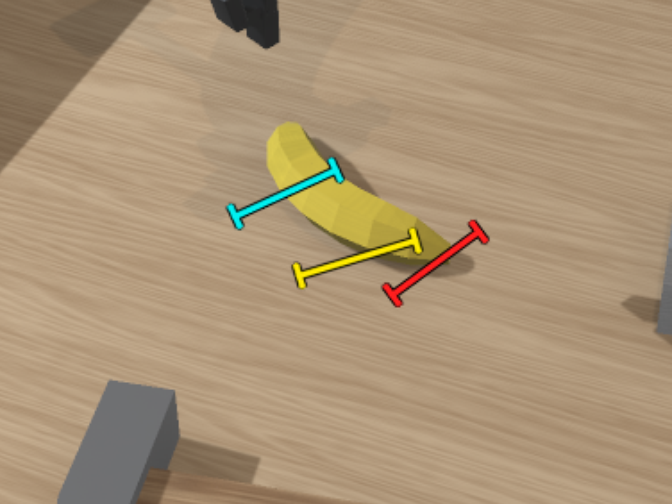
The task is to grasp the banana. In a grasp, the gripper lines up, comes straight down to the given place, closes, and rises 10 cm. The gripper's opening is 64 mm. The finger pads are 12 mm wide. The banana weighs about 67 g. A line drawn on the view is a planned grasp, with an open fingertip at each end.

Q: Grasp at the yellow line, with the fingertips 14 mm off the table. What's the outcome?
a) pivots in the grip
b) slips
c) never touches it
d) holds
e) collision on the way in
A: e
